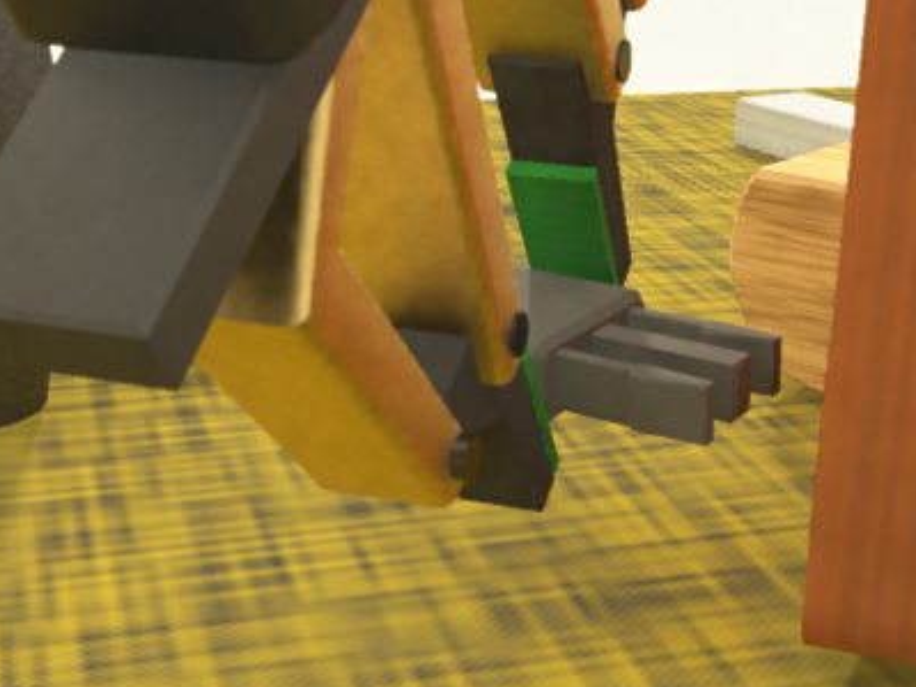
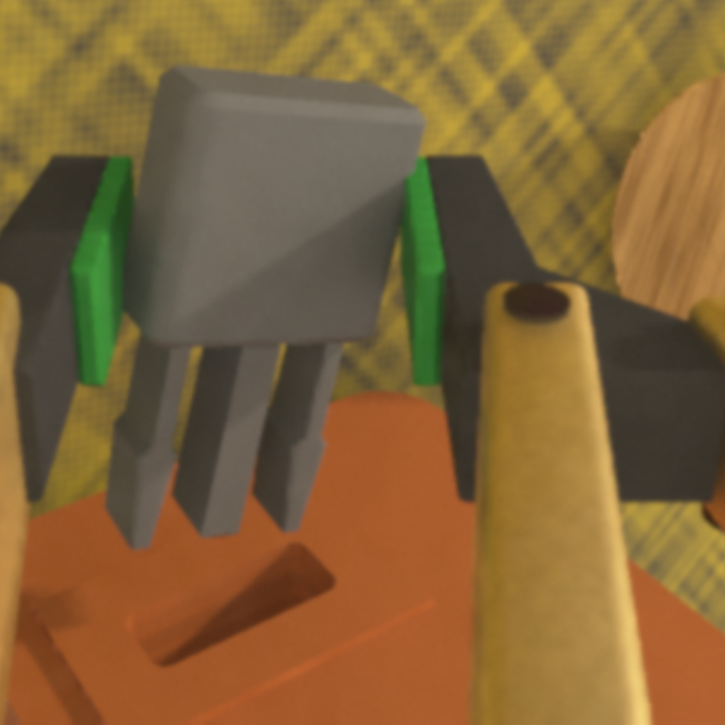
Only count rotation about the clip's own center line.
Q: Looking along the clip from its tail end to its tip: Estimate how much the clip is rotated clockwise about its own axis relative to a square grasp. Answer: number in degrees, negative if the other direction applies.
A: -29

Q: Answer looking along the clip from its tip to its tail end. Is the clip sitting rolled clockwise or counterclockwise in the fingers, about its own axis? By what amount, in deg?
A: clockwise, 29°

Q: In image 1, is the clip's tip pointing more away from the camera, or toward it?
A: toward

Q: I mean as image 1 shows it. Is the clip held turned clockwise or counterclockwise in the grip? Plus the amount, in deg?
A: clockwise, 29°
